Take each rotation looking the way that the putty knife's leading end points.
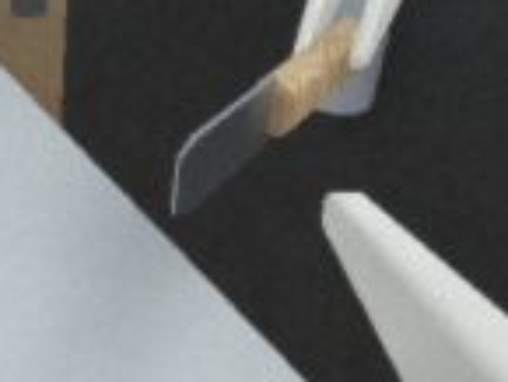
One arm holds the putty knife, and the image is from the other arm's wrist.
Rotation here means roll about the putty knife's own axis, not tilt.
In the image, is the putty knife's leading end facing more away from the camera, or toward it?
toward

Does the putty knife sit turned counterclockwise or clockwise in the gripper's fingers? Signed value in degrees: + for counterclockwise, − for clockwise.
18

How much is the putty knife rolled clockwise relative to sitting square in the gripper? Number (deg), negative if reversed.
-18
